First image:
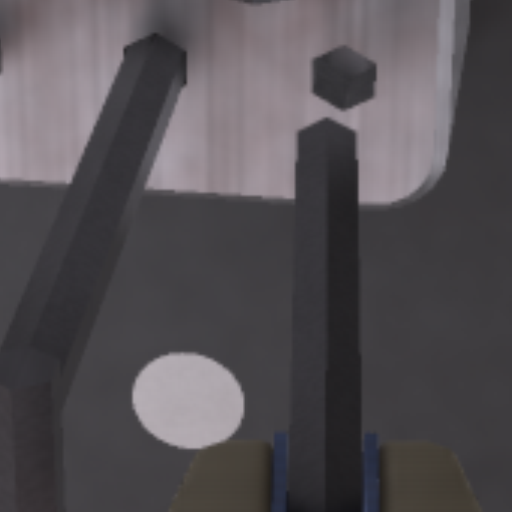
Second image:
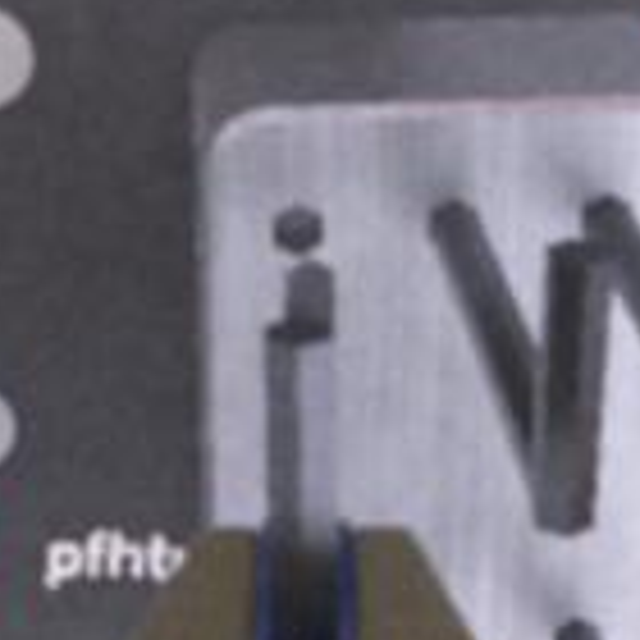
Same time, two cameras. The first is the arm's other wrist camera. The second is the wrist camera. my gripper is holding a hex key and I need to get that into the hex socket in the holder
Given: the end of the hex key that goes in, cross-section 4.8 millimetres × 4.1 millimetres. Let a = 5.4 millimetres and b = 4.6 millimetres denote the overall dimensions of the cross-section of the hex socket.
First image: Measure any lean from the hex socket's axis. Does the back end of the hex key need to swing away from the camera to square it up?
No
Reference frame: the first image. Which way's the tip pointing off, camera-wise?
Toward the camera.
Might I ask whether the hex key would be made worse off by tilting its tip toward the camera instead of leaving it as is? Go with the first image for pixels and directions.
Yes
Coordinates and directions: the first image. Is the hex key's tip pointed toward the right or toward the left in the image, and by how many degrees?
Toward the left, 7°
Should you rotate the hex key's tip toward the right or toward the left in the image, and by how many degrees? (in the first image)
Toward the right, 7°
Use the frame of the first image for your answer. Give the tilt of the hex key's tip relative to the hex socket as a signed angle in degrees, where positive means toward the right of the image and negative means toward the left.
-7°
